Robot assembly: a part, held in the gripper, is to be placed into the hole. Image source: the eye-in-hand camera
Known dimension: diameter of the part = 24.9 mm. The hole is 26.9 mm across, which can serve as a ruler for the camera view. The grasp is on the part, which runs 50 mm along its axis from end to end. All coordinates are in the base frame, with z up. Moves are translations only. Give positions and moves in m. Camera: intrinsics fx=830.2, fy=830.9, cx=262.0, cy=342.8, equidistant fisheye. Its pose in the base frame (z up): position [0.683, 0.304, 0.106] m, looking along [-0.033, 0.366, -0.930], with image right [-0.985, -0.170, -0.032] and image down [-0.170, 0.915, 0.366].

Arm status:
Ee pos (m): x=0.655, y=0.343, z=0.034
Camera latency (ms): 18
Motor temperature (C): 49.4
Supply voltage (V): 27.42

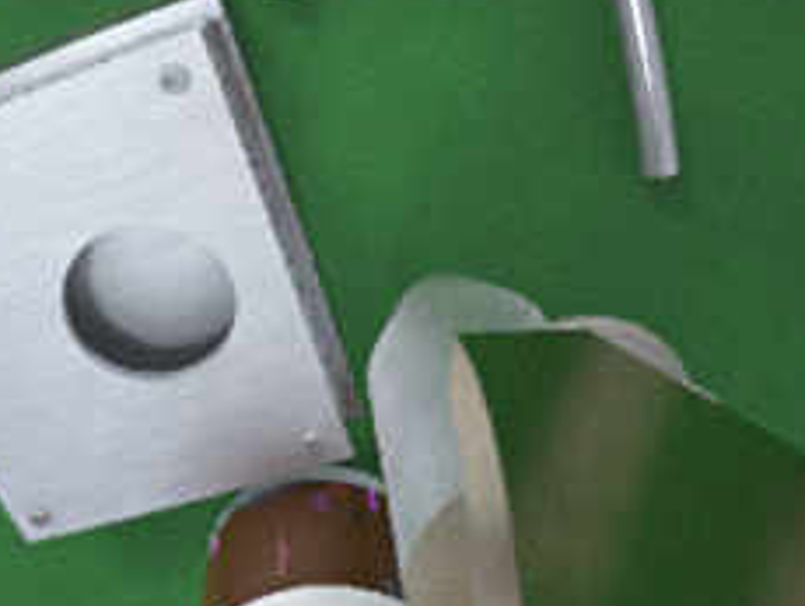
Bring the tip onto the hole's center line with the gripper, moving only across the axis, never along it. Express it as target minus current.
x=0.042, y=0.010, z=0.002

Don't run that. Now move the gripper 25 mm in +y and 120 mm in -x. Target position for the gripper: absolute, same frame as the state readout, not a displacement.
x=0.535, y=0.368, z=0.034
